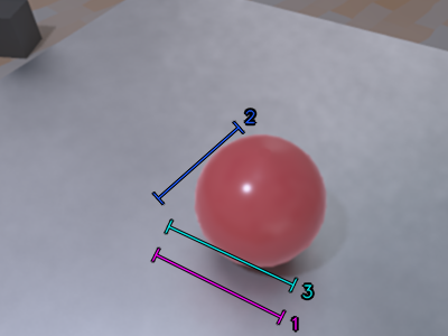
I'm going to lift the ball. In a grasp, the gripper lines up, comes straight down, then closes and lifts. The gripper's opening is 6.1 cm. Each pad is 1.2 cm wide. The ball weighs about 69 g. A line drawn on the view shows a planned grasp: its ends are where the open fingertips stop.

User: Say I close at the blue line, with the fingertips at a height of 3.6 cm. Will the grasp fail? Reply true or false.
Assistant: true
